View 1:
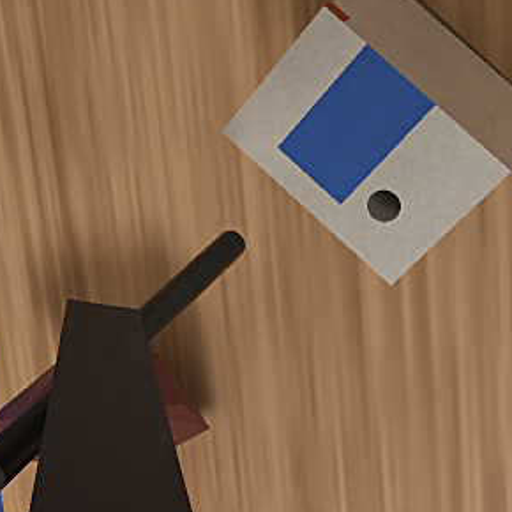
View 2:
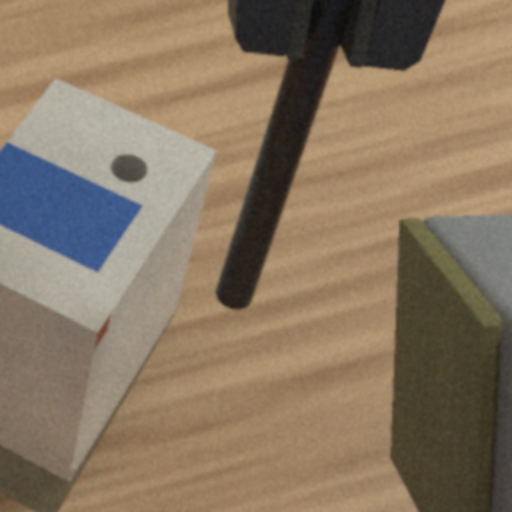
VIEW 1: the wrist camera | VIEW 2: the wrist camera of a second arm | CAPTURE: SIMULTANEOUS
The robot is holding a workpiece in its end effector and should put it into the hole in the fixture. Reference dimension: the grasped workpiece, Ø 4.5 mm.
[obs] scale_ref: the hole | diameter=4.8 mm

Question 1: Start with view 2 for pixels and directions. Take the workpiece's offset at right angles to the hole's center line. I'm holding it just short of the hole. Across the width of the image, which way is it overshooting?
To the right.
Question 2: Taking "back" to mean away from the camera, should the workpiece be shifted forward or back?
back
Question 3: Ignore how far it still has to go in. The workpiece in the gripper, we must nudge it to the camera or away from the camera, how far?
Away from the camera, 17.4 mm.
